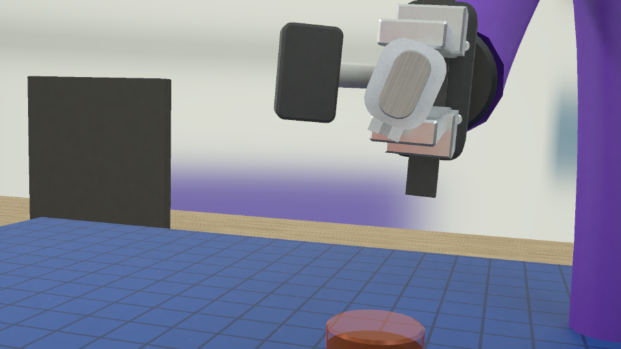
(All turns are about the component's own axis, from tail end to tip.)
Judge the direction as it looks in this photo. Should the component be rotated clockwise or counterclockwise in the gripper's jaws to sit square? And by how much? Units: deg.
19 degrees counterclockwise
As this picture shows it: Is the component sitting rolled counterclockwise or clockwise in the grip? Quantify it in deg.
19 degrees clockwise
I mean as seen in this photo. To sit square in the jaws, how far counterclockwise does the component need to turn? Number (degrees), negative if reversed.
19
